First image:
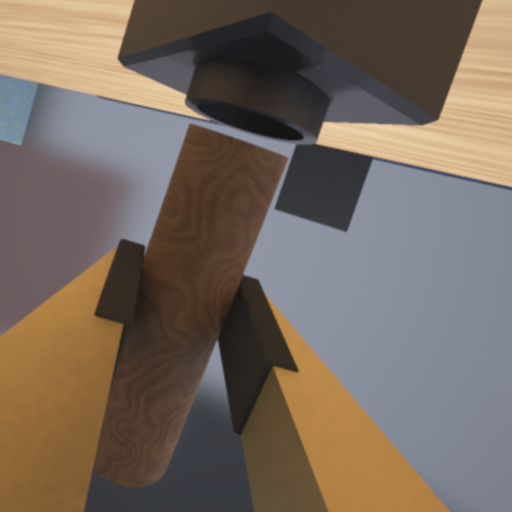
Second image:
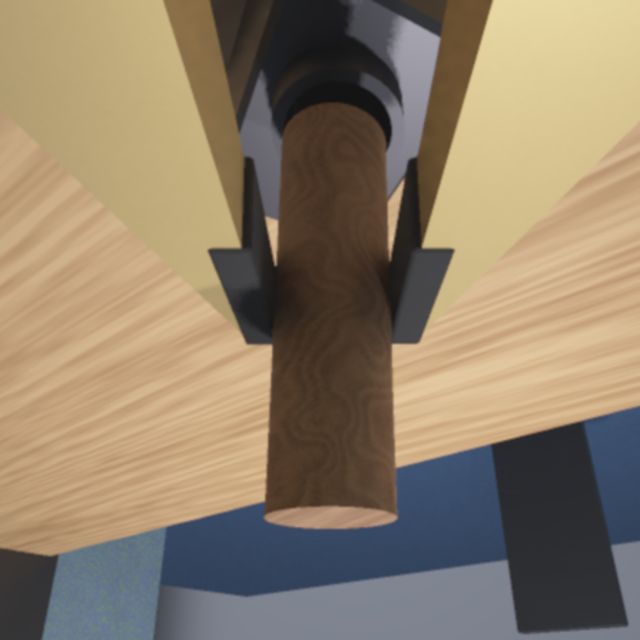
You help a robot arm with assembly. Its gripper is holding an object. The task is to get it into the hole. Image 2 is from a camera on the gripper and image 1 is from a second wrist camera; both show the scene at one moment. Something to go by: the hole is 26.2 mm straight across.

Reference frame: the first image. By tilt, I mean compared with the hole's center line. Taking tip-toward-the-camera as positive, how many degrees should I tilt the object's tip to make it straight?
-6 degrees

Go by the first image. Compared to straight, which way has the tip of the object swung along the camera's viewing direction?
Toward the camera

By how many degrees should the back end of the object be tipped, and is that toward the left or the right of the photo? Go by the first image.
2°, toward the right.

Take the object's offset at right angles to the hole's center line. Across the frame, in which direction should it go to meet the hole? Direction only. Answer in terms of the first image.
right

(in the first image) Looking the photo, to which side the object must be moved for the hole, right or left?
Right
